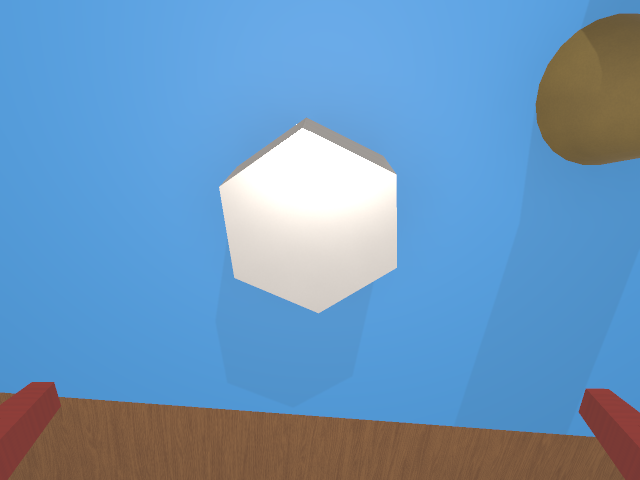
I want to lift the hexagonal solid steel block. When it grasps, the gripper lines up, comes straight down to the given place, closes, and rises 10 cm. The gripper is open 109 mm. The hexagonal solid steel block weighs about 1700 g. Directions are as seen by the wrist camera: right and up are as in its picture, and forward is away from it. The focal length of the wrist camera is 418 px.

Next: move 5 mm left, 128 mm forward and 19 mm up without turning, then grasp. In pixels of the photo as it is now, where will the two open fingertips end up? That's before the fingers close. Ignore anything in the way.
[205, 265] and [416, 268]

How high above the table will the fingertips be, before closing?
27 mm

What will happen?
It slips out of the fingers as they lift.

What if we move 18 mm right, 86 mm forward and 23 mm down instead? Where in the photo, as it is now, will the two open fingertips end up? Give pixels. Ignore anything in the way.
[231, 372] and [495, 375]

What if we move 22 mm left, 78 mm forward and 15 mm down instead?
[125, 360] and [402, 363]

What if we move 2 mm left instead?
[50, 394] and [574, 400]
